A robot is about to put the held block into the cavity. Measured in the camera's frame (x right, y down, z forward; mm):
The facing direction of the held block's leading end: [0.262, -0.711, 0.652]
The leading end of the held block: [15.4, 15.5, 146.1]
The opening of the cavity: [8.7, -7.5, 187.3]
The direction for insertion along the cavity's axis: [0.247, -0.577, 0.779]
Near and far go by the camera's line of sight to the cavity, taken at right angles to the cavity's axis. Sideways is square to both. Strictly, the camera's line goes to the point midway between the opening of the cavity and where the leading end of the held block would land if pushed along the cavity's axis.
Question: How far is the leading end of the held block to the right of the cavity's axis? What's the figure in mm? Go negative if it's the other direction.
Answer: 16.5
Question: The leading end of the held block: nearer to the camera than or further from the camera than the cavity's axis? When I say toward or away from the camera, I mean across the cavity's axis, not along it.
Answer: Nearer
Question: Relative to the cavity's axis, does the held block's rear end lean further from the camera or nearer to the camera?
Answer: Further
